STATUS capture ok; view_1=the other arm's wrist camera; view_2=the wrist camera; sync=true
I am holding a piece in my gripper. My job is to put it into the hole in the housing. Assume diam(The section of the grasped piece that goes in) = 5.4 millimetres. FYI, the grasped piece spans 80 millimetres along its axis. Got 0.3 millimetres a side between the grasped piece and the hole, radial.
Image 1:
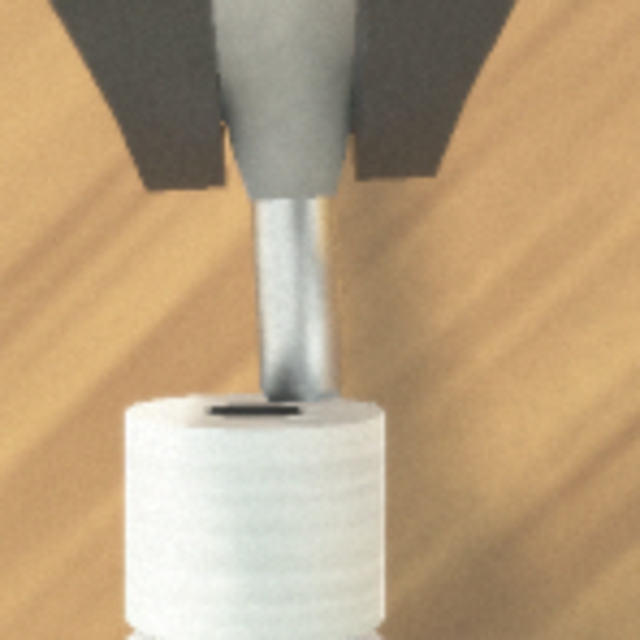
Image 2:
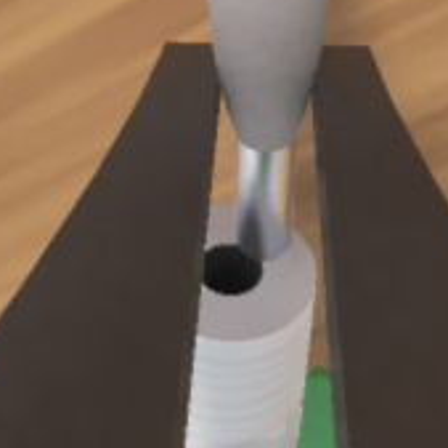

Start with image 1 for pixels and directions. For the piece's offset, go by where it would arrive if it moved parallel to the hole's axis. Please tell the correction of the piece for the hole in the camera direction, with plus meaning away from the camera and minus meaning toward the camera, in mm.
-3 mm

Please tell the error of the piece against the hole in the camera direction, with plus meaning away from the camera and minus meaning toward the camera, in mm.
+3 mm

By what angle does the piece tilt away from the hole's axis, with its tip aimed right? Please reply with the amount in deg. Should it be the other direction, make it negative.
3

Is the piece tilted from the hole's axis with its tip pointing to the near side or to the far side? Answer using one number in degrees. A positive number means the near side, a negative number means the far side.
3

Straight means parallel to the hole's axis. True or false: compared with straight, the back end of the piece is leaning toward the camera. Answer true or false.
false
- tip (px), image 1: [303, 399]
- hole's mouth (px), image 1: [255, 410]
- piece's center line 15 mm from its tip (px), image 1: [290, 155]
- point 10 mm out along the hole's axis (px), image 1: [255, 245]
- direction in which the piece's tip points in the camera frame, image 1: [0.05, 1.00, -0.03]
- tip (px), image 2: [263, 242]
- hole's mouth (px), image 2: [229, 269]
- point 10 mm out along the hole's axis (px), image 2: [236, 183]
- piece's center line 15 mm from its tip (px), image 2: [266, 107]
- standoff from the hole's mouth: 0.0 cm
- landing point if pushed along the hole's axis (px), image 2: [263, 245]
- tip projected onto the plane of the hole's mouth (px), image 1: [303, 404]

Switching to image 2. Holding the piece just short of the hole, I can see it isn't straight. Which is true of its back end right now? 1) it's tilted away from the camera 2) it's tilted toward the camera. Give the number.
1

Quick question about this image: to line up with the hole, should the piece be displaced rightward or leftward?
It should be displaced leftward.

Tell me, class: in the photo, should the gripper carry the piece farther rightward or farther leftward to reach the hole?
It should carry it farther leftward.
